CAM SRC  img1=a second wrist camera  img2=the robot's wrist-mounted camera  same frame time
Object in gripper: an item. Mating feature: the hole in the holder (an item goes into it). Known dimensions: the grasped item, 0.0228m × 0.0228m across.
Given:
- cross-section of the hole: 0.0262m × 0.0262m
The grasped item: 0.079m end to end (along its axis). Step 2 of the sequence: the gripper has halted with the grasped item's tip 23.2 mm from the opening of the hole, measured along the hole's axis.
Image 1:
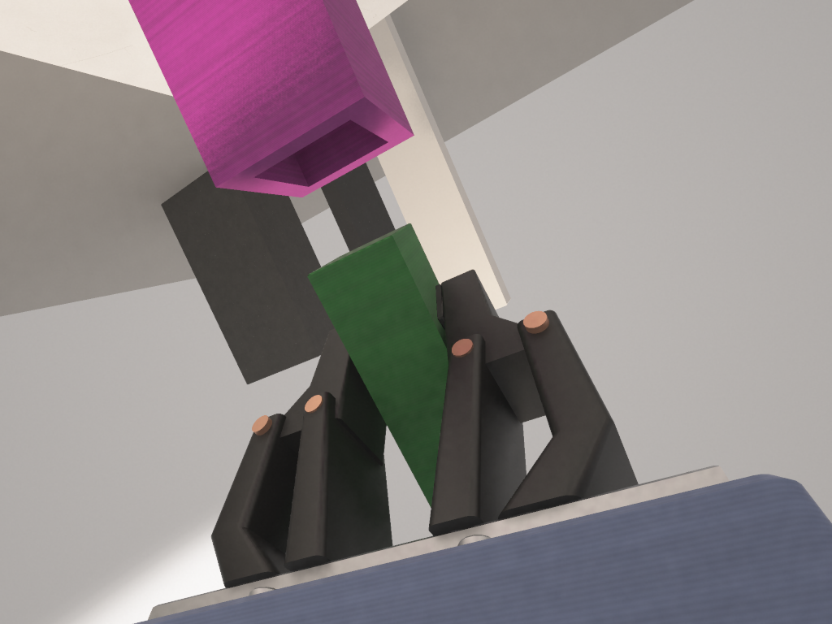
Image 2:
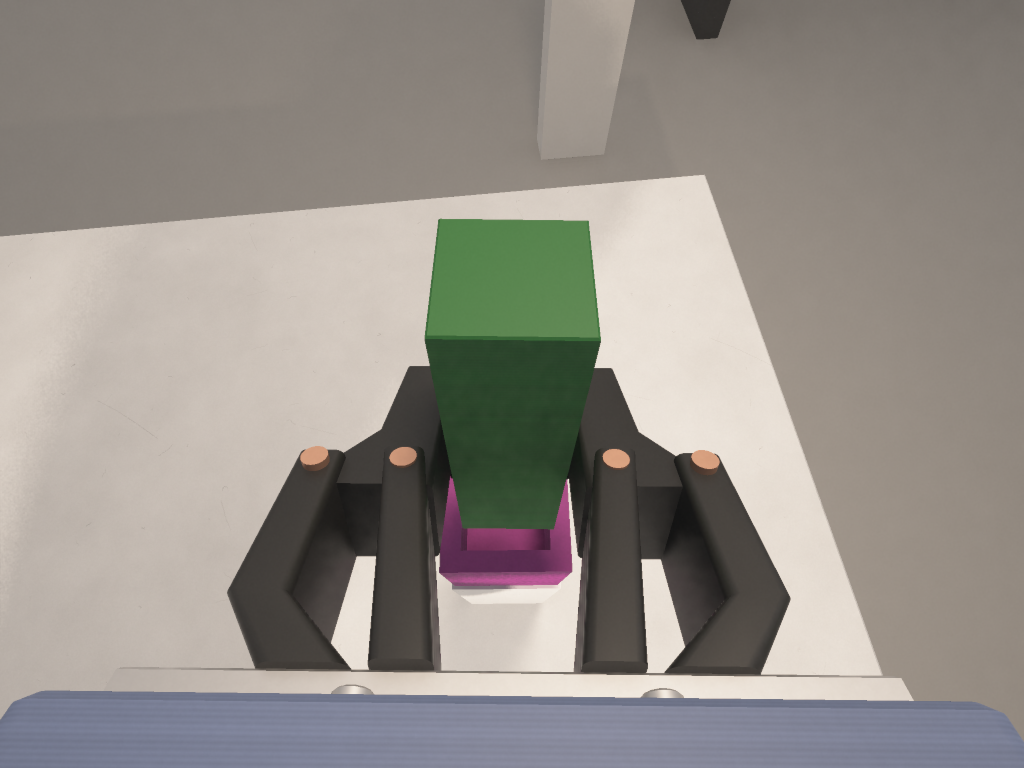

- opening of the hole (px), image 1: [326, 158]
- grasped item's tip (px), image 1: [362, 247]
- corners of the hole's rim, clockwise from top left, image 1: [253, 177], [350, 119], [388, 142], [308, 186]
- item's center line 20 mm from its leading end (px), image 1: [397, 317]
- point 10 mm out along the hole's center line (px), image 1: [343, 196]
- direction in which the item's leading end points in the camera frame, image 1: [-0.43, -0.88, -0.21]
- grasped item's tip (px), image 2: [508, 486]
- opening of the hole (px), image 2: [505, 505]
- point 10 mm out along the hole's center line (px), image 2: [505, 497]
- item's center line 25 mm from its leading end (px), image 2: [509, 443]
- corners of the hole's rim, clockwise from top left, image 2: [462, 463], [547, 462], [550, 549], [460, 550]
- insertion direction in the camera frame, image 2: [0.00, 0.42, 0.91]
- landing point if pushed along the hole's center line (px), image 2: [508, 504]
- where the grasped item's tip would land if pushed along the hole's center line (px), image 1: [323, 160]
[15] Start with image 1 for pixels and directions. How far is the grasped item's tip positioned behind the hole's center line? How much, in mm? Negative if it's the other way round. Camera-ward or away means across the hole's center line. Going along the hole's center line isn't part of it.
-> 0
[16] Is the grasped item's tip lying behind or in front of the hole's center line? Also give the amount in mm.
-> 0 mm
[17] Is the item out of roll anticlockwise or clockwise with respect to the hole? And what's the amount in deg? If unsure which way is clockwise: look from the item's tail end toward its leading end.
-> clockwise, 1°
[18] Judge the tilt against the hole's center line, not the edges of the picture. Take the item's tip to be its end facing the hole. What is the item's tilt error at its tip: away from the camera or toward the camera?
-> The tip is off by 8° toward the camera.
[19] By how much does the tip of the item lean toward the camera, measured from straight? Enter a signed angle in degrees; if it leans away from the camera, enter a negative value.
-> 8°
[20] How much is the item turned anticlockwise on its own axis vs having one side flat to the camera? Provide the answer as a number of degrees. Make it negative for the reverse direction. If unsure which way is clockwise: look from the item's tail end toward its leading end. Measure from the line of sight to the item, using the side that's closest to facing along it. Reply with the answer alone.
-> 19
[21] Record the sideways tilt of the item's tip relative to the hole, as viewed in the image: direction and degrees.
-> Left, 2°
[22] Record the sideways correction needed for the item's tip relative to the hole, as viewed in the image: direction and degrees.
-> Right, 2°
